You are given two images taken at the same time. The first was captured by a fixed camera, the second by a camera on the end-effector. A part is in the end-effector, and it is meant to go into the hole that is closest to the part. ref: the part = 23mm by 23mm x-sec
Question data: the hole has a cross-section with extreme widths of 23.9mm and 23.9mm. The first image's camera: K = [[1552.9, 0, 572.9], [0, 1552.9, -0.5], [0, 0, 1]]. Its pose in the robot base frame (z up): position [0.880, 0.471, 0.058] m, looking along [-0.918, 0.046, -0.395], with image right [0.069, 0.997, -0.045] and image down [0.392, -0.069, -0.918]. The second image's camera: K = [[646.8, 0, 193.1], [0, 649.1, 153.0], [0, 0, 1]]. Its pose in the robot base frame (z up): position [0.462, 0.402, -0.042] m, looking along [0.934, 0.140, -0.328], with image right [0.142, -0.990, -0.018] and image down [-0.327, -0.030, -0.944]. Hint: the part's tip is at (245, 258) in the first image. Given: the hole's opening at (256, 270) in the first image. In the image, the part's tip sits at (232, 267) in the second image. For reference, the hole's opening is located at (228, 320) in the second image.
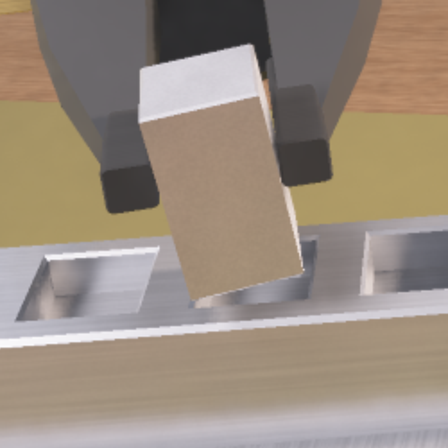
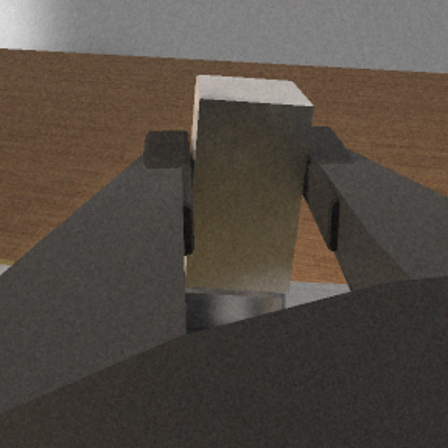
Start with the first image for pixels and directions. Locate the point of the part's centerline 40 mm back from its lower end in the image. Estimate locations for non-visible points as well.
(201, 93)
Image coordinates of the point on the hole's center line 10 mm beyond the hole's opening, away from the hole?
(250, 230)
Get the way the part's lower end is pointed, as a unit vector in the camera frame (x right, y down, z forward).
[0.13, 0.89, 0.44]
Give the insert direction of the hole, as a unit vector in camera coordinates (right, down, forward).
[0.05, 0.92, 0.40]
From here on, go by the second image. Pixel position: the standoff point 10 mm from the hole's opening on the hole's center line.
(228, 281)
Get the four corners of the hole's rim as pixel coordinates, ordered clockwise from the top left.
(184, 289), (281, 295), (280, 356), (167, 348)
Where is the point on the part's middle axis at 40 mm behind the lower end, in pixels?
(249, 102)
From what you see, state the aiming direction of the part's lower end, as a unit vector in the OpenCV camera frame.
[-0.08, 0.95, 0.30]
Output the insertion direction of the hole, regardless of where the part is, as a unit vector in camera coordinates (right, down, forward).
[0.02, 0.94, 0.33]
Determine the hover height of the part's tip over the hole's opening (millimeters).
9 mm
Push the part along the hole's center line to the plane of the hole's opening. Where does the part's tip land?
(232, 299)
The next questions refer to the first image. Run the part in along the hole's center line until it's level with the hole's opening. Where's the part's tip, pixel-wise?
(250, 293)
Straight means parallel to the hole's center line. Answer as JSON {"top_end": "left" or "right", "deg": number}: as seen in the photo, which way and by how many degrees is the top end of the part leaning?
{"top_end": "left", "deg": 5}
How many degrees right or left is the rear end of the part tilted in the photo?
5° left.
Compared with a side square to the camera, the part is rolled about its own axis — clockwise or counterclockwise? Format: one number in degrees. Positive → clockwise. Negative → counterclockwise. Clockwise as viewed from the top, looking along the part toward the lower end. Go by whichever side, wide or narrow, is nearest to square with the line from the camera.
5
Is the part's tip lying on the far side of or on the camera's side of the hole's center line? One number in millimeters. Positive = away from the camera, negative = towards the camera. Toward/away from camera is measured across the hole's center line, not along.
-9
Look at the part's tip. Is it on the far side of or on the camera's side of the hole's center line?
camera's side
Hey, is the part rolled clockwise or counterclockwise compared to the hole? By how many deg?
counterclockwise, 10 deg
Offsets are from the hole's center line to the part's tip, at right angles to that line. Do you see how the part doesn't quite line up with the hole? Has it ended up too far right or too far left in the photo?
It's ended up too far left.
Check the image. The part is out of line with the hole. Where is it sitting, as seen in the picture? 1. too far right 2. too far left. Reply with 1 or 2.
2
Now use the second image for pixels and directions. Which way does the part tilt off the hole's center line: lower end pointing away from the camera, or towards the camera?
towards
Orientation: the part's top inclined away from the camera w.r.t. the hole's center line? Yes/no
yes
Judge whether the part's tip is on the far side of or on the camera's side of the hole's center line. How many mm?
far side, 9 mm
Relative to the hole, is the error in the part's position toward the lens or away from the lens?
Away from the lens
